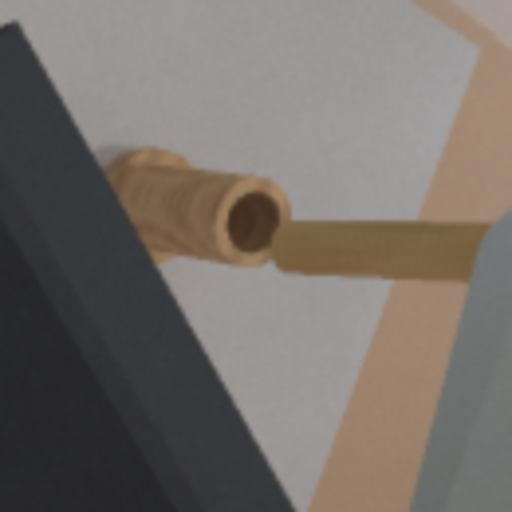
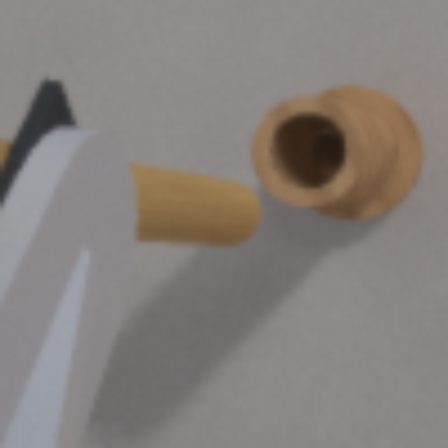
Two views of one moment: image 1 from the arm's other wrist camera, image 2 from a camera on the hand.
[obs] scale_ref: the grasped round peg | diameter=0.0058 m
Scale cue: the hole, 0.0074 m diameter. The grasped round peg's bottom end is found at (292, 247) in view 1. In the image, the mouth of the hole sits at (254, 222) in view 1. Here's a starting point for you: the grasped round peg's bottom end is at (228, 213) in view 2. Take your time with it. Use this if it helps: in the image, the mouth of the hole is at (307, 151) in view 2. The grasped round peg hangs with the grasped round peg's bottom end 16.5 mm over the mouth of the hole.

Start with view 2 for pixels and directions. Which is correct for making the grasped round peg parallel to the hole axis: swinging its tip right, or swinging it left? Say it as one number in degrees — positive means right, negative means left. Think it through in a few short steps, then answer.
Tip at (228, 213)
10 mm back along its center line: (190, 208)
If it were straight, that would be at (196, 216)
The difference has a component of 6.4 px left
At about 12.27 px/mm, that's 6.4 / 12.27 = 0.5 mm
Its tail end leans asin(0.5 / 10) = 3° that way, so its tip points right
Final answer: -3
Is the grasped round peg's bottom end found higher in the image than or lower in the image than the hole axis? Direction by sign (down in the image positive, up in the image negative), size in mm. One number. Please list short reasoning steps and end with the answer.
Tip at (228, 213), hole at (307, 151)
Gap along the axis ≈ 16.5 mm
Pushed straight in, it lands at (272, 208)
Its miss has a component of 57.2 px down in the image
Scale that way ≈ 10.28 px/mm
Offset = 57.2 / 10.28 = 5.6 mm
Final answer: +5.6
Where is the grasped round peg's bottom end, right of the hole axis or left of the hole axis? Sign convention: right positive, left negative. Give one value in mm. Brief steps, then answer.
Tip at (228, 213), hole at (307, 151)
Gap along the axis ≈ 16.5 mm
Pushed straight in, it lands at (272, 208)
Its miss has a component of 34.2 px left
Scale that way ≈ 10.37 px/mm
Offset = 34.2 / 10.37 = 3.3 mm
Final answer: -3.3
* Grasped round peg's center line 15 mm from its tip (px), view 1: (381, 249)
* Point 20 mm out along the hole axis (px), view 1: (359, 238)
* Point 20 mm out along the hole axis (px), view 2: (257, 149)
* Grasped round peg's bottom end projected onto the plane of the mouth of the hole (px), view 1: (207, 232)
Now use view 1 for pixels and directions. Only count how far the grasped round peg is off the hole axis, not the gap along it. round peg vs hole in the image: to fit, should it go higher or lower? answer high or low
high
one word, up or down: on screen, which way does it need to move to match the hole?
up
